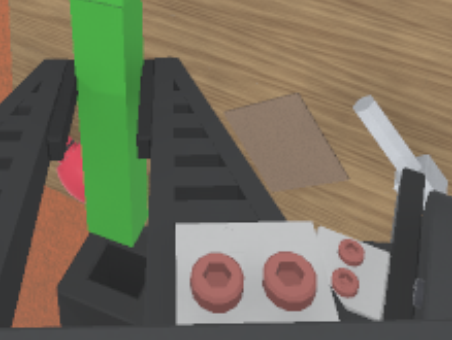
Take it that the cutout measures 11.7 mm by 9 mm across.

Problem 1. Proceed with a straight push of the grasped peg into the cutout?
Yes. It's lined up and straight, so slide it straight in.

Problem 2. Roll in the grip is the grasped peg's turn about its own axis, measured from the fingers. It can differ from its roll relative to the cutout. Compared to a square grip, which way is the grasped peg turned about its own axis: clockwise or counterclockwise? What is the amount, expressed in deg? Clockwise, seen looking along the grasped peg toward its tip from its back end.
clockwise, 23°

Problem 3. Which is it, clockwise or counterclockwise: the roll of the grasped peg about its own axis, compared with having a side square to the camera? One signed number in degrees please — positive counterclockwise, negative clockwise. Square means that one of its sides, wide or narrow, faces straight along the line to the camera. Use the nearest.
-30

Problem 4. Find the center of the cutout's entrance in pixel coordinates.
[121, 267]

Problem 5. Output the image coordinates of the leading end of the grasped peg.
[118, 226]

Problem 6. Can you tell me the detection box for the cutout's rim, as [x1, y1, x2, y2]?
[87, 241, 154, 296]

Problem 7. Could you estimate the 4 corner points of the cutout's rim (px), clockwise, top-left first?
[107, 241], [154, 258], [137, 296], [87, 276]

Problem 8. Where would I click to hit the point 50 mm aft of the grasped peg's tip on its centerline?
[107, 19]

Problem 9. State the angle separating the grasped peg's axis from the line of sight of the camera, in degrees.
41°

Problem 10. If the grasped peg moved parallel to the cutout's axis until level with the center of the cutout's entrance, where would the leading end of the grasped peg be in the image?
[120, 268]
